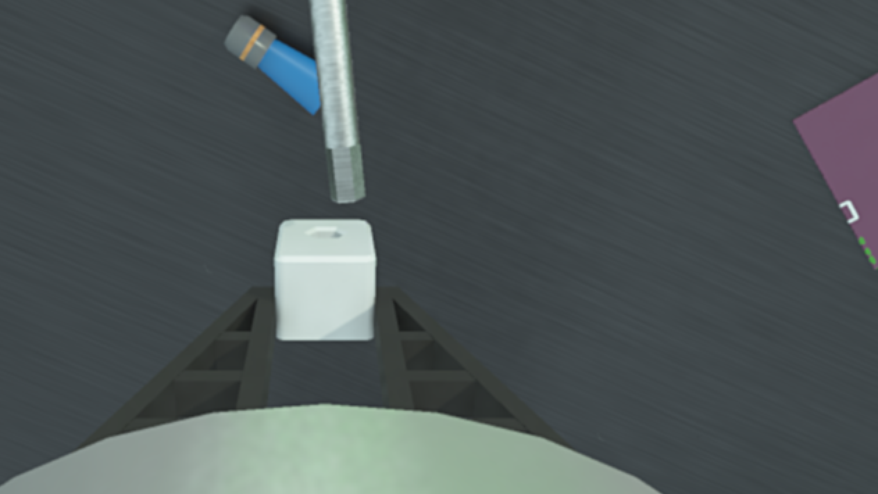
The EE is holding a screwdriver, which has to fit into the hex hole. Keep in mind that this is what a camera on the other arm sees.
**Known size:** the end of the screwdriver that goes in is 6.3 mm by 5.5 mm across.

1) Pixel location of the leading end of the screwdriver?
[348, 199]
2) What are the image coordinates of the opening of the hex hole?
[326, 232]
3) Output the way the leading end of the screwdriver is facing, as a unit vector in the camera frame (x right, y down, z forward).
[0.11, 0.94, 0.33]
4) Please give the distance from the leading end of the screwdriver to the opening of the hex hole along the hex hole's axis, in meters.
0.008
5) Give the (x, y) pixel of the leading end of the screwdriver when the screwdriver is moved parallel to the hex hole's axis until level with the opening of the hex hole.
[347, 241]
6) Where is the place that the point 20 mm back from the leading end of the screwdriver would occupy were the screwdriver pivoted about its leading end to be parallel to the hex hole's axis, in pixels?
[349, 88]
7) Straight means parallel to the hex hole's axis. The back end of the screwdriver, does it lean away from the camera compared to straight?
Yes
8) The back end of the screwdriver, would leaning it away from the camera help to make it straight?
No
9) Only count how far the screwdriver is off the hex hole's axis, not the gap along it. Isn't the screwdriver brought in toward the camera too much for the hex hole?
Yes
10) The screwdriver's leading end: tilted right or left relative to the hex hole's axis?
Right
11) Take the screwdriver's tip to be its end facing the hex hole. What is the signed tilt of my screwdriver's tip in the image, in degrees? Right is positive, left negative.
6.5°
